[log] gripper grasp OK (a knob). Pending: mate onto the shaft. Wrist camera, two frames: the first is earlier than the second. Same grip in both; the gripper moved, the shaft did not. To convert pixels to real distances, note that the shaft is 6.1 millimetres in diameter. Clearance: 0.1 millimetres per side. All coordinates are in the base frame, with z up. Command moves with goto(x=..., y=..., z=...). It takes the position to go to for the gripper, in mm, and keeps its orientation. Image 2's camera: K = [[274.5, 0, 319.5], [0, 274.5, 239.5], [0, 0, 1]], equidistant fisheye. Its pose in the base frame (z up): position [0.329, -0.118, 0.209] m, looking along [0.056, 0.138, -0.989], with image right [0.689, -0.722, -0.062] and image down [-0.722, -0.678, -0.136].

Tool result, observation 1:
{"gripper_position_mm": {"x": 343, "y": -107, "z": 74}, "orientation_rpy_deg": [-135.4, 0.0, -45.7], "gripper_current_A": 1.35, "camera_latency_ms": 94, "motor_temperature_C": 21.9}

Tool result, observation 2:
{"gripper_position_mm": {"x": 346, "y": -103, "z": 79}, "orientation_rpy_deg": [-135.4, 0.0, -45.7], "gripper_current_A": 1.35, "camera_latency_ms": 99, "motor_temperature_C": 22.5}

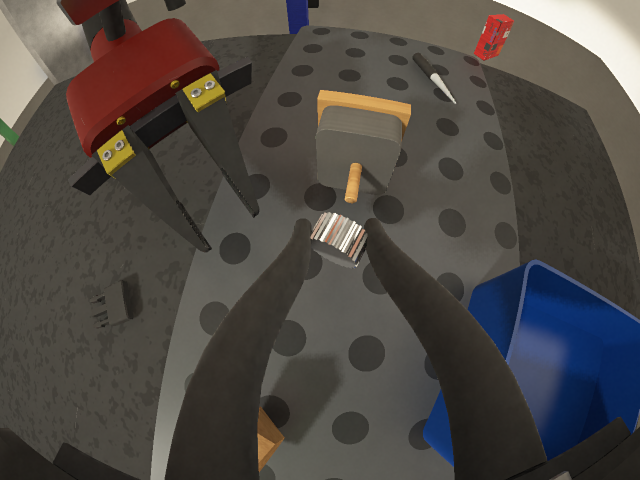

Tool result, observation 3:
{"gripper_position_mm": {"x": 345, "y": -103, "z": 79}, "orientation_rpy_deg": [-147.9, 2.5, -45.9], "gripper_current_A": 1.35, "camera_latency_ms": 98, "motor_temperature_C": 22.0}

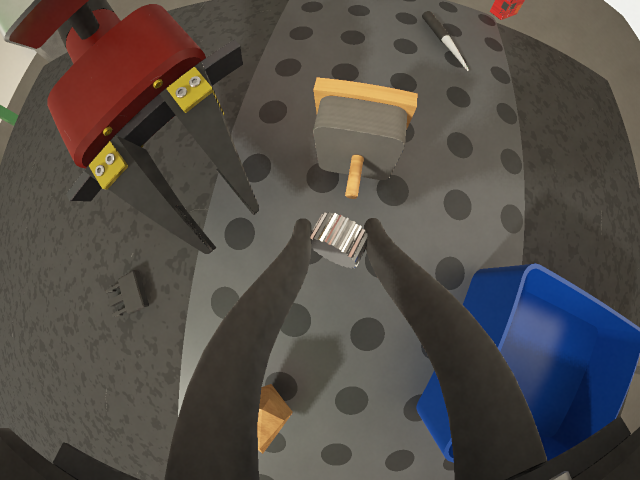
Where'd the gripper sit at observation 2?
{"x": 346, "y": -103, "z": 79}
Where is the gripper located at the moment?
{"x": 345, "y": -103, "z": 79}
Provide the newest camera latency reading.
98 ms
